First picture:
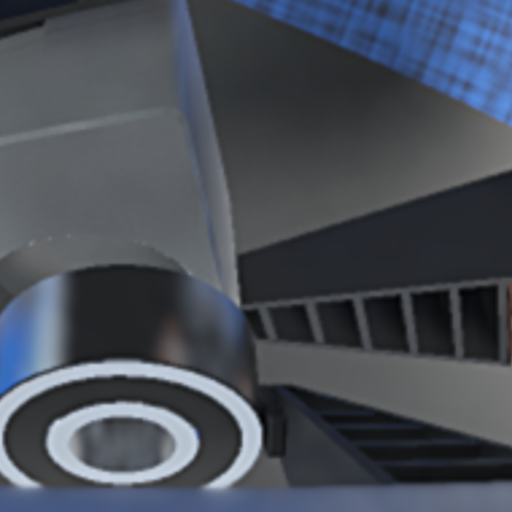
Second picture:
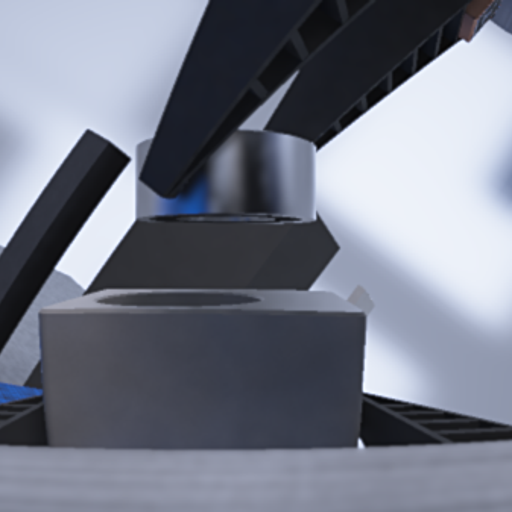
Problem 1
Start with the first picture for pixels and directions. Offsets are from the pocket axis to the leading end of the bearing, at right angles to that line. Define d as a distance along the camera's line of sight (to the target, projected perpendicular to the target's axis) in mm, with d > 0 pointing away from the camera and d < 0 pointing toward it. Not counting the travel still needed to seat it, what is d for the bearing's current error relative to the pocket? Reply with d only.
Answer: -13
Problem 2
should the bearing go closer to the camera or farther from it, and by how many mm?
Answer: farther from the camera, 13 mm
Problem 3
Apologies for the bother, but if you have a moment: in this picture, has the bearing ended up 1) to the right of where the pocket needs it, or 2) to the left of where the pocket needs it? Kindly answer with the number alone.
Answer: 1
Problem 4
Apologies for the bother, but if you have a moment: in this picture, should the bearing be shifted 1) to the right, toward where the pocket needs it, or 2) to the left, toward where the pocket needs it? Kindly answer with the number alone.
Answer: 2
